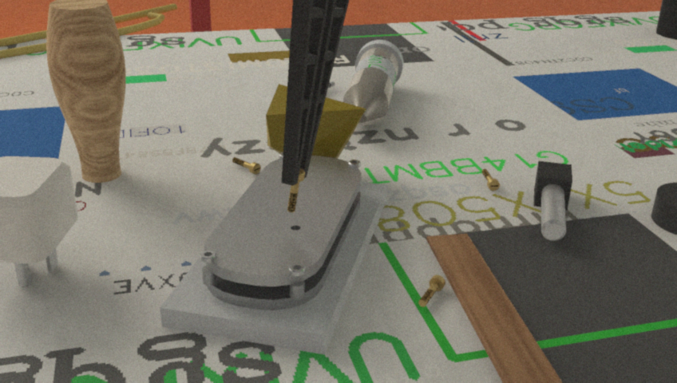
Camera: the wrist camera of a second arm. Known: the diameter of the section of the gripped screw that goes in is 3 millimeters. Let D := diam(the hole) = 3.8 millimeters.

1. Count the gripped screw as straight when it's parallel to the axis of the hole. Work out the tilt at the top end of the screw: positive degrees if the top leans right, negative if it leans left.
+8°
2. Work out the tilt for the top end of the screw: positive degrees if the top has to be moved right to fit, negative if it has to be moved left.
-8°
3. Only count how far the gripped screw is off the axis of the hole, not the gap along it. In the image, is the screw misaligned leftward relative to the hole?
Yes
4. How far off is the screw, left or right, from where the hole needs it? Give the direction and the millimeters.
2 mm left
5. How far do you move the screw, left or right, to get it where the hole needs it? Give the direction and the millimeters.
2 mm right
